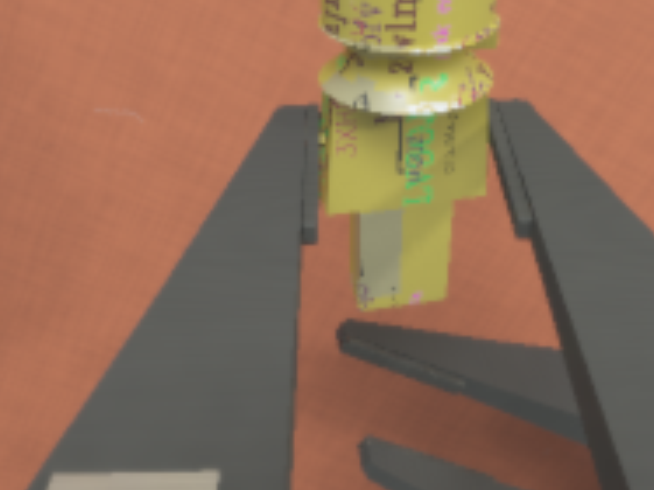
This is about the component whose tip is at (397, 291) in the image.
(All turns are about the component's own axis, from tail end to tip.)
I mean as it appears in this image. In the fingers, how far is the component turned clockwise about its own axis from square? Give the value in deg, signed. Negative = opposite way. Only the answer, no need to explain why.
-12

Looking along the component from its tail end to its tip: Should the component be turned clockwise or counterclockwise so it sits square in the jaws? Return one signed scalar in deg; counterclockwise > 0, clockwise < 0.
-12
